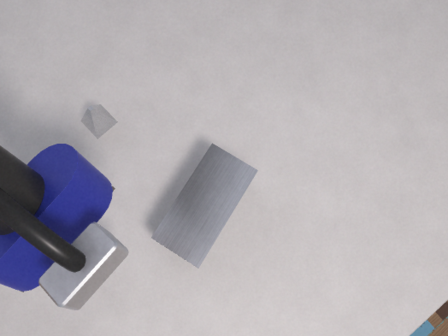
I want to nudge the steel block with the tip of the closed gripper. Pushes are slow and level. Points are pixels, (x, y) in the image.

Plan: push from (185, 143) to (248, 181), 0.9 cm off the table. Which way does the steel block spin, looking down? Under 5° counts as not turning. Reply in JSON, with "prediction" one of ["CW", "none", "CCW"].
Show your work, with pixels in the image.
In the image, it goes mostly right.
The center of mass is at (204, 207).
The push's line passes above the center of mass.
Pushing right, above the center of mass, turns it clockwise.
Answer: {"prediction": "CW"}
